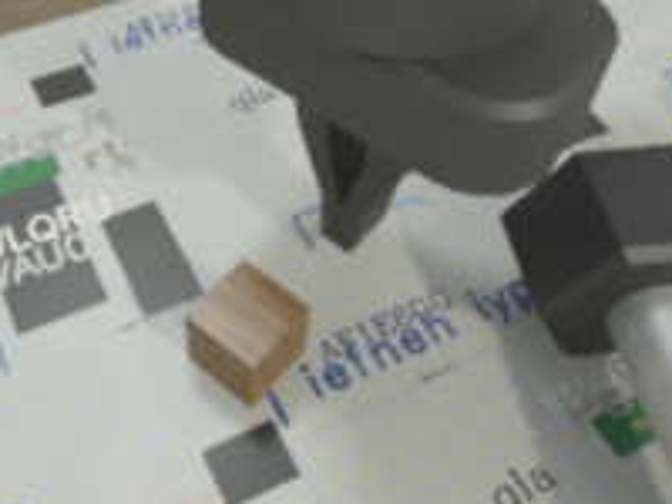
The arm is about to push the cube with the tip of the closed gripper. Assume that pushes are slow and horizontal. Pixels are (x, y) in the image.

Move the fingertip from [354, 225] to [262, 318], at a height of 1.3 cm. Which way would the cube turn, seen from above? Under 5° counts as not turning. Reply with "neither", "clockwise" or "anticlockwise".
neither
